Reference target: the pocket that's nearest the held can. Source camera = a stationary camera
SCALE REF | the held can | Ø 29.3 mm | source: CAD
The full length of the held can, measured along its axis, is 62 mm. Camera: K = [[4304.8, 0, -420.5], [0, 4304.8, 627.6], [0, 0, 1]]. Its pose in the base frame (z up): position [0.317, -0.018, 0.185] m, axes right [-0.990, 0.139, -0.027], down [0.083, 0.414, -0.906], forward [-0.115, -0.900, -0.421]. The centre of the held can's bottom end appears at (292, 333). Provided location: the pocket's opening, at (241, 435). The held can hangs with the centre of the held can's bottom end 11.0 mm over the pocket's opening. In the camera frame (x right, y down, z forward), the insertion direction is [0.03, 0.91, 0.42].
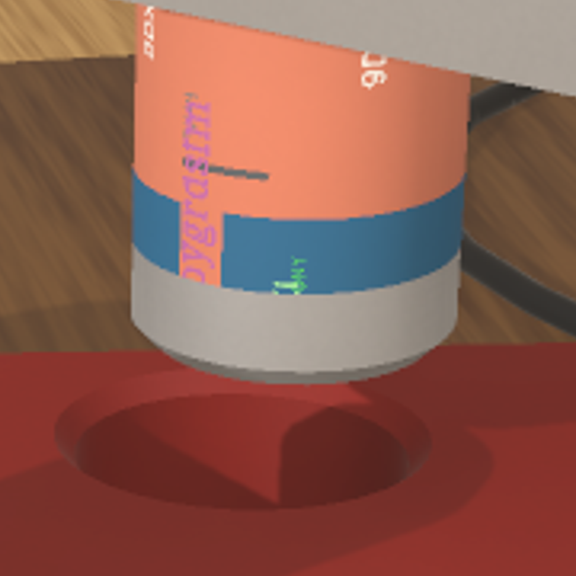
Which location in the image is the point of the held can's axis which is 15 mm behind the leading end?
(297, 177)

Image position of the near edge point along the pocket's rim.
(238, 500)

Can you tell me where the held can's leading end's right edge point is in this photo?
(432, 336)

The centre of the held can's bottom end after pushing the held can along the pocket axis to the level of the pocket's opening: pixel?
(286, 445)

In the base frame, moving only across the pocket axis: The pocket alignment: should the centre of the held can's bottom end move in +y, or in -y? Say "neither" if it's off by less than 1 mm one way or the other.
-y

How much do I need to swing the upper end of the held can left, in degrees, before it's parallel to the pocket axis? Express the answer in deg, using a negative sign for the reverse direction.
0

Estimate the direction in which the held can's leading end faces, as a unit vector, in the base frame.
[-0.01, 0.00, -1.00]

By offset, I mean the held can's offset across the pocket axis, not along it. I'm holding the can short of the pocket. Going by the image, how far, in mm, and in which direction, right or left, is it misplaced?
4.2 mm, right

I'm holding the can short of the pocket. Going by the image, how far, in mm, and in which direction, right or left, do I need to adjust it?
4.2 mm, left

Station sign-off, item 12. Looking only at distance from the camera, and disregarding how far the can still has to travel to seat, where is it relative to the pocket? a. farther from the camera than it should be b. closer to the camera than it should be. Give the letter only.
b

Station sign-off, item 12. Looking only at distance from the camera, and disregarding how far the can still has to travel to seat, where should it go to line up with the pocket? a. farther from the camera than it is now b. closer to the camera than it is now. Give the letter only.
a

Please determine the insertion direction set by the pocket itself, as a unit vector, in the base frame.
[0.00, 0.00, -1.00]

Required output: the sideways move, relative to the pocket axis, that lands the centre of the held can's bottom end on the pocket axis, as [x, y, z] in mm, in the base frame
[3.4, -3.0, 0.0]

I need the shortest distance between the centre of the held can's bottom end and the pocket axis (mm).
4.6
